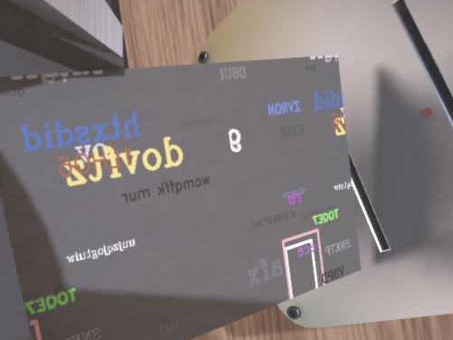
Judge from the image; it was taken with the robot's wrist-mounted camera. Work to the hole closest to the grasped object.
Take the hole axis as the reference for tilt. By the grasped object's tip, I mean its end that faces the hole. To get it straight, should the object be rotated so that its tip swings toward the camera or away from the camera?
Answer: Away from the camera
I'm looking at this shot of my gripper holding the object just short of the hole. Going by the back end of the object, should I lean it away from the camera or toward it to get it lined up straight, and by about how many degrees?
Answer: Toward the camera, 6°
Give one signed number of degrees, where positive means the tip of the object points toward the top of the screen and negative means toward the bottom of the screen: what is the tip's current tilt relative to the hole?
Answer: 8
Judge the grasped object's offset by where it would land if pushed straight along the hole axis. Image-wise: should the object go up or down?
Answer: Up
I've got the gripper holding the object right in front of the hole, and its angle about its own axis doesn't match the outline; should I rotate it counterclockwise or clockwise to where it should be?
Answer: Rotate it 19° counterclockwise.
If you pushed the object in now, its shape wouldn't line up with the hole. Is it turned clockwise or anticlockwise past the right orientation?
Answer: It's turned clockwise past it.
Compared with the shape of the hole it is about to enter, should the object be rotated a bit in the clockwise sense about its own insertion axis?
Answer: No
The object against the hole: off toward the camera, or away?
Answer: toward the camera
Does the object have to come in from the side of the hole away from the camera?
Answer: No
